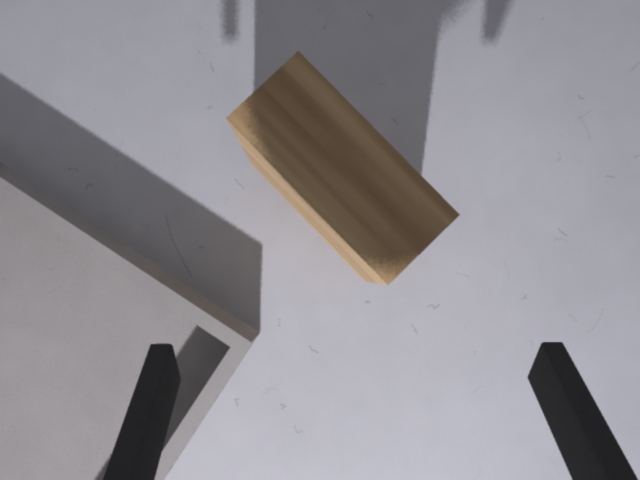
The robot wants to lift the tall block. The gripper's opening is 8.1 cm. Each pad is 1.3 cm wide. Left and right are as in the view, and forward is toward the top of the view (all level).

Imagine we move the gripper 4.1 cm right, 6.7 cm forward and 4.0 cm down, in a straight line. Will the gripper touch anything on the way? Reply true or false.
true

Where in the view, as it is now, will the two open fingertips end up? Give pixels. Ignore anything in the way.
(346, 126) and (597, 126)

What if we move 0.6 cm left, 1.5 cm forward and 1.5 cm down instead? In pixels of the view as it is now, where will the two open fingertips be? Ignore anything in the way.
(171, 291) and (482, 290)
